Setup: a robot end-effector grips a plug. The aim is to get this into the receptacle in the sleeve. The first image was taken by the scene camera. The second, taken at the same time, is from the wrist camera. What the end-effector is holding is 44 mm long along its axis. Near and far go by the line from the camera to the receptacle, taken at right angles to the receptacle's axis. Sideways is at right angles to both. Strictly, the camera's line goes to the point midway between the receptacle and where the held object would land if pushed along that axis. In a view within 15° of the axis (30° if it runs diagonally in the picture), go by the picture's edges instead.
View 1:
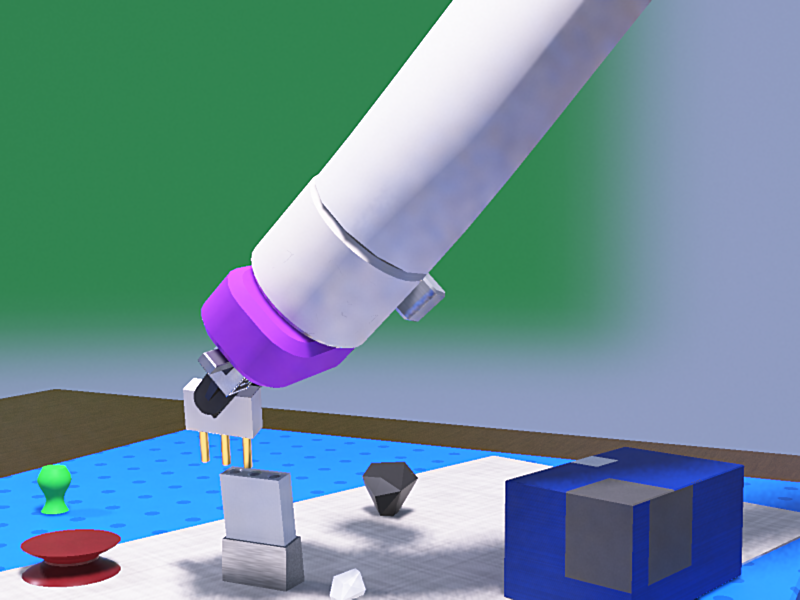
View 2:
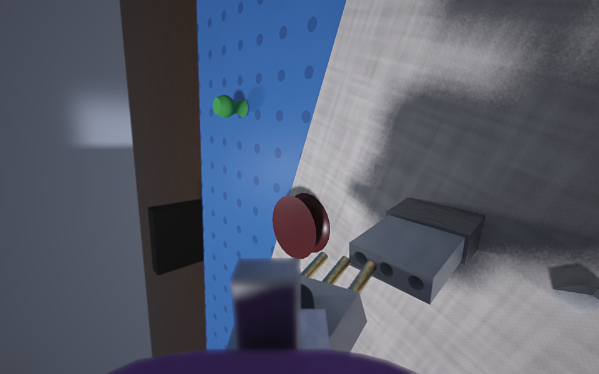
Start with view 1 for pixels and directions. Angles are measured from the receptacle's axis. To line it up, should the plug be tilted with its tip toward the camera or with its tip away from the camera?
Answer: Tilt it 10° with its tip toward the camera.
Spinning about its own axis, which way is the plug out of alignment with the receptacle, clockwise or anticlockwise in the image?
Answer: It's out anticlockwise.
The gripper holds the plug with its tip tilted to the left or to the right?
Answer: The tip is tilted to the left.
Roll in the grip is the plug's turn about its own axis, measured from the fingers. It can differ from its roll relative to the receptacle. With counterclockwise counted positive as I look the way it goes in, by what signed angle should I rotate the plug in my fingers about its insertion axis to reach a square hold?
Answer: -11°
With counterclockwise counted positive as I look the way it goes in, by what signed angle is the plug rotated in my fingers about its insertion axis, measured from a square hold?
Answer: 11°
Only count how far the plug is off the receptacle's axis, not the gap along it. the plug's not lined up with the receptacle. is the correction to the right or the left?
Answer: to the right
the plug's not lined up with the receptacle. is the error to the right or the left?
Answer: to the left
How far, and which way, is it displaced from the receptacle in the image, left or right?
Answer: 14.0 mm left
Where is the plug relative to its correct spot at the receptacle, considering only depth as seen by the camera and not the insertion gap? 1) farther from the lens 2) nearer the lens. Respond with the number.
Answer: 1
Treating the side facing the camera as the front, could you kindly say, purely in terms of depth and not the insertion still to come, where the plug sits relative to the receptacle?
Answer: Behind it
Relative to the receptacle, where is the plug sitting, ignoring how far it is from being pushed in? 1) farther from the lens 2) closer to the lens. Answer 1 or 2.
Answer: 1
